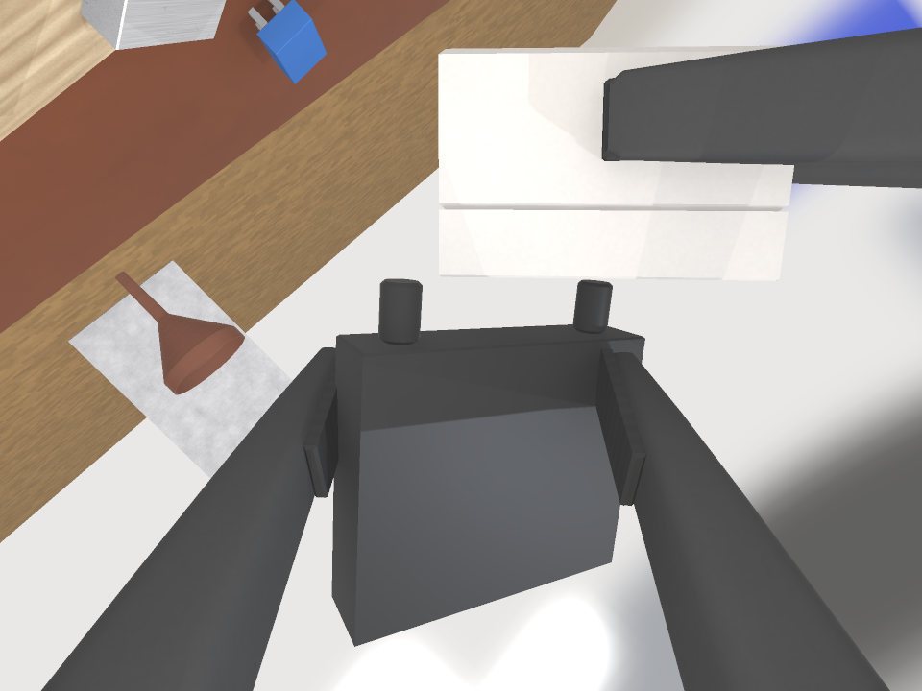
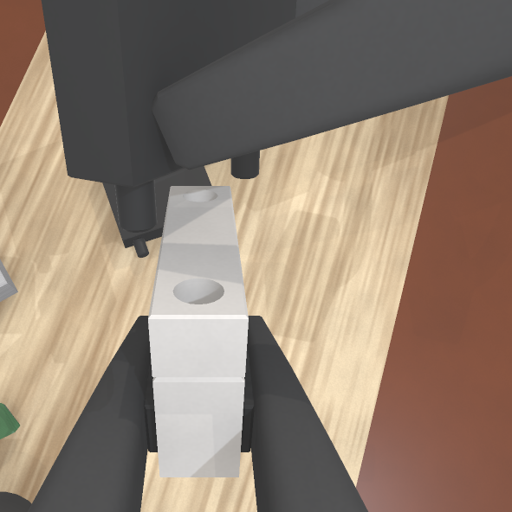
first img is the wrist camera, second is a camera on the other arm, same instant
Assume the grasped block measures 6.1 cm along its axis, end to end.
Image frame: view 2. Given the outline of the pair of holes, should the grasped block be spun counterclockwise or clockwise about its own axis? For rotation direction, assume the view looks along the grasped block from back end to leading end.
counterclockwise
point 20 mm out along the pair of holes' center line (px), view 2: (199, 121)
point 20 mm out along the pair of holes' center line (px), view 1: (591, 384)
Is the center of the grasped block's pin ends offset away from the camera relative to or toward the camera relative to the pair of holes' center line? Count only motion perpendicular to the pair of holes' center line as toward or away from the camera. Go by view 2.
away
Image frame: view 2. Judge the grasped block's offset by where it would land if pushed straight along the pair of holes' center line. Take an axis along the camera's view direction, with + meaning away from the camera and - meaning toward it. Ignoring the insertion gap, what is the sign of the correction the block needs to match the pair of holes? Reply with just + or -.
-
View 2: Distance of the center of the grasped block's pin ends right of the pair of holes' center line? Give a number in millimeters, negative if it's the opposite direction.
0
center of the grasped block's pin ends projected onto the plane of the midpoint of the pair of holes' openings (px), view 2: (199, 203)
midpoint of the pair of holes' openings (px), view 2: (199, 234)
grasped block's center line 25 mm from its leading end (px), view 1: (496, 412)
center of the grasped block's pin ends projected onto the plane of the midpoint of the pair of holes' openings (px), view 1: (508, 274)
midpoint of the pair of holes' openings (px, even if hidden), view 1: (598, 275)
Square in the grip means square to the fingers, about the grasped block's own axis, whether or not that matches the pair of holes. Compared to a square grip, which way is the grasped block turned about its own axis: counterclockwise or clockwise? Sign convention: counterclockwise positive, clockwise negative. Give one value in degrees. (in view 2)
-31
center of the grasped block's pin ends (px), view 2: (199, 197)
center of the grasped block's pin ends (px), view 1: (508, 281)
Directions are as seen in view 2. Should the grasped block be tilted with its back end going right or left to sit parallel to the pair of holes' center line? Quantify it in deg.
right, 1°
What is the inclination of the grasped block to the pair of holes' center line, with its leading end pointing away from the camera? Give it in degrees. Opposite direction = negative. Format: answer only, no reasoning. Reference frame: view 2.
-4
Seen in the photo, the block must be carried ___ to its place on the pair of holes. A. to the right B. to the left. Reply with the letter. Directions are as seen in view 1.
A
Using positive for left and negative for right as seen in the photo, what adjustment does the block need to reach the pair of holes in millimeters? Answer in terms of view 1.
-16 mm
